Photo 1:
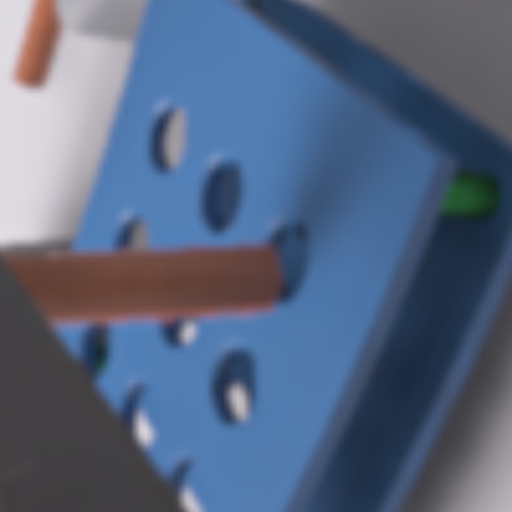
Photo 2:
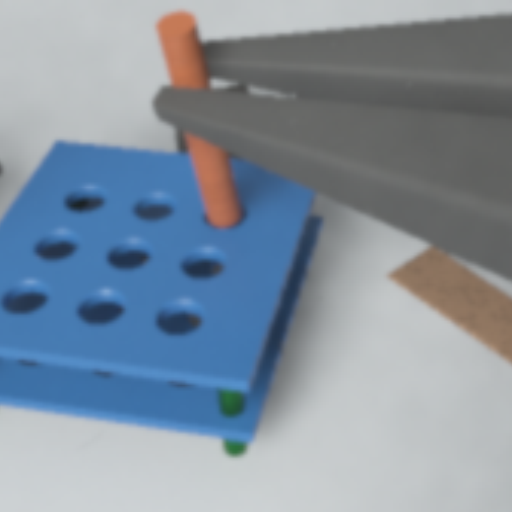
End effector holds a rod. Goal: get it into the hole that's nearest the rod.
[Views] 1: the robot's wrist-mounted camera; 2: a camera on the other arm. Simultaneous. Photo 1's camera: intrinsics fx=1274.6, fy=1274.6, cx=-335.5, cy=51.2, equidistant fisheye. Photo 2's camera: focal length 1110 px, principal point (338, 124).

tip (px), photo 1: (265, 277)
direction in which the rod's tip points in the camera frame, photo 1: [1.00, 0.00, 0.00]
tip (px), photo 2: (225, 213)
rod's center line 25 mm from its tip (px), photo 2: (202, 128)
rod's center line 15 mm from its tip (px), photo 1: (138, 284)
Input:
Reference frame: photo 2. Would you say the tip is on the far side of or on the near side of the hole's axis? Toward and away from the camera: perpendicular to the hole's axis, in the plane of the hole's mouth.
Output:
near side
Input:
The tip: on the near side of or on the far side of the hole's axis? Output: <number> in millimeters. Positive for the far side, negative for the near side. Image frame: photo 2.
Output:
-2.0
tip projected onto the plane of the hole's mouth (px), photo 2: (225, 220)
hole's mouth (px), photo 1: (282, 260)
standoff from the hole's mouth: 1.9 mm
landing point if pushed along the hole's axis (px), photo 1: (279, 278)
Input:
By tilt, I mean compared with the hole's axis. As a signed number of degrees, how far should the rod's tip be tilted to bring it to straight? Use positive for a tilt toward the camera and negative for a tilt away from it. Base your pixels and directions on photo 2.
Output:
+8°
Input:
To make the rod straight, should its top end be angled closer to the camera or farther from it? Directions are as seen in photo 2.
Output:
It should be angled farther from the camera.
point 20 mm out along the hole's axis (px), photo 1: (124, 247)
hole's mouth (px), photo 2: (225, 214)
